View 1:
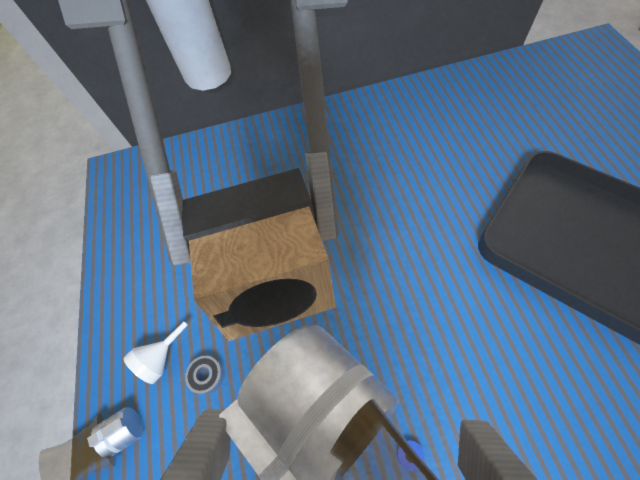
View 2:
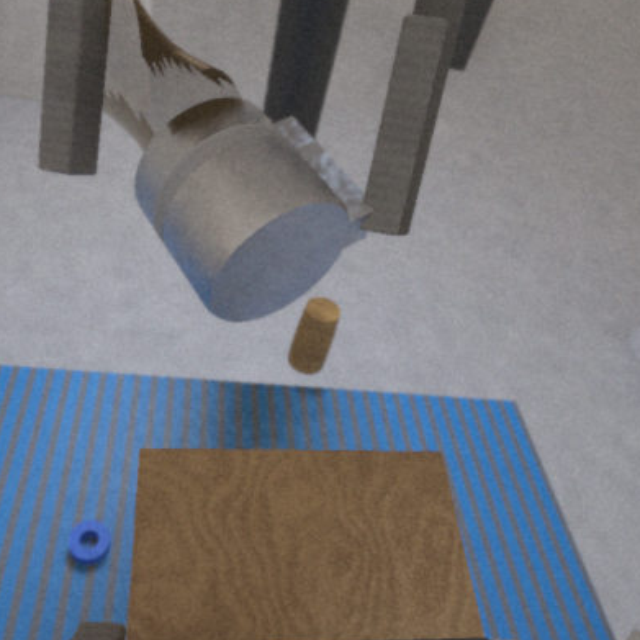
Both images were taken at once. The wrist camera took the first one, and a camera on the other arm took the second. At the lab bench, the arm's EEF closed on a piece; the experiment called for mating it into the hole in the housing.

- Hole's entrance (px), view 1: [273, 304]
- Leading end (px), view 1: [281, 366]
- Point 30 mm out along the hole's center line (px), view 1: [292, 383]
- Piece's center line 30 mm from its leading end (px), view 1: [364, 457]
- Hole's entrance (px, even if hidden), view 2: [274, 487]
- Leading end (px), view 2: [282, 267]
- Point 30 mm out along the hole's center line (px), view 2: [265, 345]
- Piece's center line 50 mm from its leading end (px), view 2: [156, 103]
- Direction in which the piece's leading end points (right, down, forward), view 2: [0.50, 0.75, -0.44]
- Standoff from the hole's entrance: 31.7 mm
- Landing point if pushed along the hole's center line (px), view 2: [298, 436]
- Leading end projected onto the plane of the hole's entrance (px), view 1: [260, 272]
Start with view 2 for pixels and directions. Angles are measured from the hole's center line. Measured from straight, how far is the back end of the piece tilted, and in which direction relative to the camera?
5°, toward the camera
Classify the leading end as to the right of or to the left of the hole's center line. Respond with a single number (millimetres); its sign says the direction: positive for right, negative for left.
4.4
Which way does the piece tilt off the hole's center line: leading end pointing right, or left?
Right
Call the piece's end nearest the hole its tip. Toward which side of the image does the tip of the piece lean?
Right
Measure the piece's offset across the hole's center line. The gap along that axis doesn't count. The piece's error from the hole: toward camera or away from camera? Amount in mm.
Toward camera, 22.9 mm.
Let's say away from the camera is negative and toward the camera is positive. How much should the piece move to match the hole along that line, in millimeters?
-22.9 mm
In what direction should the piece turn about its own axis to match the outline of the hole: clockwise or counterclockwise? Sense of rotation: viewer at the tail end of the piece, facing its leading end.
Counterclockwise
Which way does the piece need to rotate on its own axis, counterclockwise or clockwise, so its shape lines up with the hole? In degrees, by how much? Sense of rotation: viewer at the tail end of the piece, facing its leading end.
Counterclockwise, 8°
